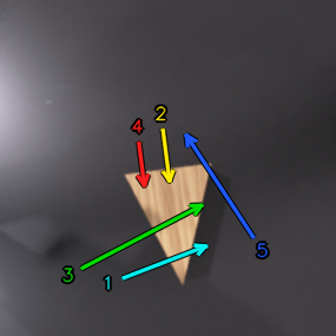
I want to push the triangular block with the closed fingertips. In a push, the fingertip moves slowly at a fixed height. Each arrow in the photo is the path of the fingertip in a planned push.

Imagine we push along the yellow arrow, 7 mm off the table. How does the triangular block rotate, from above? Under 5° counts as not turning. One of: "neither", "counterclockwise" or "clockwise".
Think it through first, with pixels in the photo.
The push goes from [162, 129] to [169, 181].
In the photo, it goes mostly down.
The center of mass is at [173, 208].
The push's line passes through the center of mass.
Pushing down, through the center of mass, slides it with almost no turn.
Answer: neither
